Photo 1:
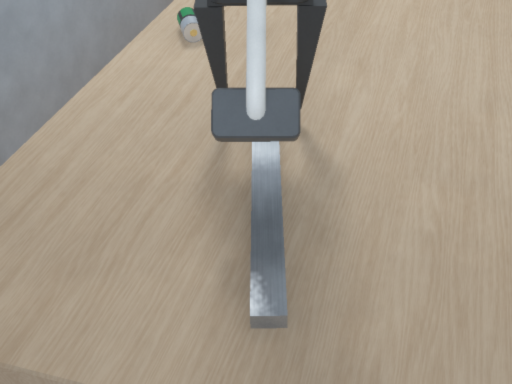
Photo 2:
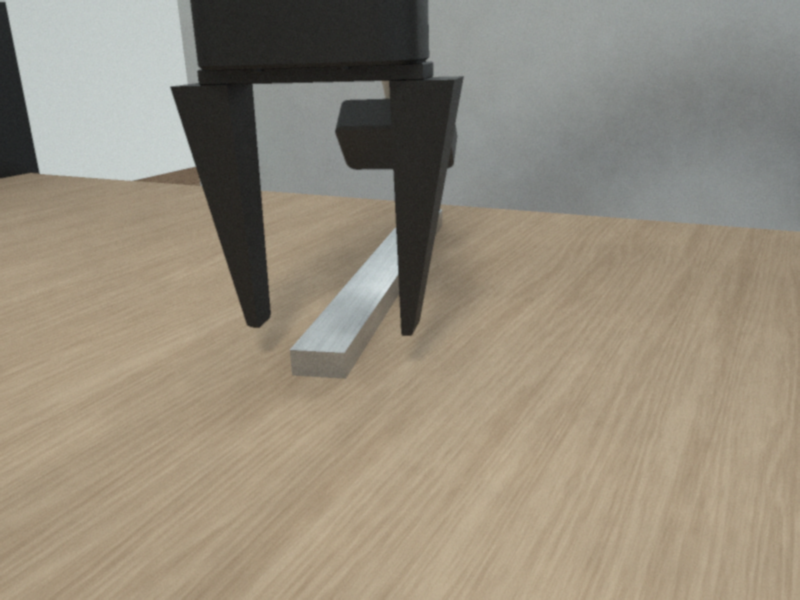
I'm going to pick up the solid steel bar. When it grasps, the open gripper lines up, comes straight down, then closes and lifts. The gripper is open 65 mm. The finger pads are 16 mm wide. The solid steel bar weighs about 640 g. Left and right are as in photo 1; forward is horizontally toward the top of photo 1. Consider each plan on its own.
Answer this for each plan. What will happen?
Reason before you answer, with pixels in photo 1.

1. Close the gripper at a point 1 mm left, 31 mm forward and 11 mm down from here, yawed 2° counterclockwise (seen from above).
Open fingertips: (228, 101) and (292, 99)
Their height above the table: 7 mm
Way in: clear.
Between the pads: nothing. They close 7 mm to the side of it.
Answer: The fingers miss it, and close on air.

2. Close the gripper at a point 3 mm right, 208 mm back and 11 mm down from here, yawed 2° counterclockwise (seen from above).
Open fingertips: (223, 266) and (314, 264)
Their height above the table: 7 mm
Way in: clear.
The fingers overlap it by 5 mm from their tips.
Width at the pads: 24 mm
Once gripped, the pads press on it head-on.
Weight: about 640 g
Center of mass: (266, 193), 87 mm horizontally from the middle of where it's gripped
That's more twist than the pads can resist.
Answer: It swings in the fingers, since they grip too far from its center of mass.

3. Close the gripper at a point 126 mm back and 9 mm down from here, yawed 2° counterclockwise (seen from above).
Open fingertips: (223, 195) and (303, 193)
Their height above the table: 8 mm
Way in: clear.
The fingers overlap it by 4 mm from their tips.
Width at the pads: 24 mm
Once gripped, the pads press on it head-on.
Weight: about 640 g
Center of mass: (266, 193), 4 mm horizontally from the middle of where it's gripped
The pads can hold that.
Answer: It's held firmly, and lifts cleanly.
